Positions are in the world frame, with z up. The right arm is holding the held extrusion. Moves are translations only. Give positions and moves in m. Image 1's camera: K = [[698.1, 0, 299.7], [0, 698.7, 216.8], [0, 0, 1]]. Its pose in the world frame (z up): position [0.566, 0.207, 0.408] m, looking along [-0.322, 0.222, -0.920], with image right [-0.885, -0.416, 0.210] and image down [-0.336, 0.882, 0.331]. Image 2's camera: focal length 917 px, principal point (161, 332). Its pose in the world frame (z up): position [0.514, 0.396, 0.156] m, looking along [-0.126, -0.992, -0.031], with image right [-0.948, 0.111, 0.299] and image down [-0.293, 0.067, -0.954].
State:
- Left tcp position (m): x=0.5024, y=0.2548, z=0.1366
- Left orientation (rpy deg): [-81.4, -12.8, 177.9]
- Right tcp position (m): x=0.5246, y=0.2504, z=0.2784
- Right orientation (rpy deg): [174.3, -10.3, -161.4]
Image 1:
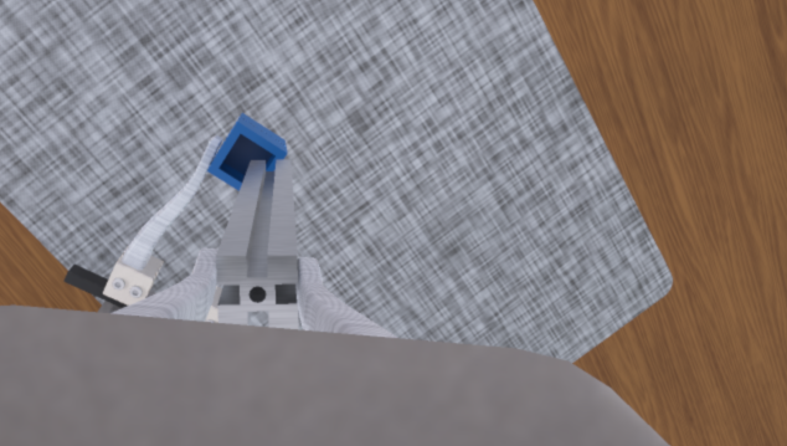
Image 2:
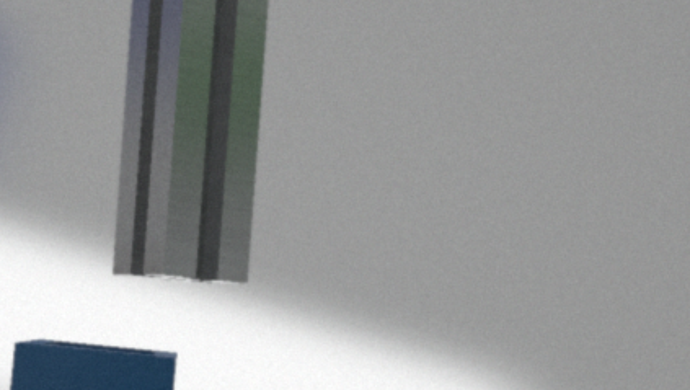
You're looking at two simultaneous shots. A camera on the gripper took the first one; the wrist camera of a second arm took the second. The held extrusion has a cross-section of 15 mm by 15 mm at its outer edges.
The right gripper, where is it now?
x=0.5246, y=0.2504, z=0.2784

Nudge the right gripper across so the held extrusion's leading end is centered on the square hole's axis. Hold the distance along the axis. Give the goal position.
x=0.5349, y=0.2497, z=0.2763
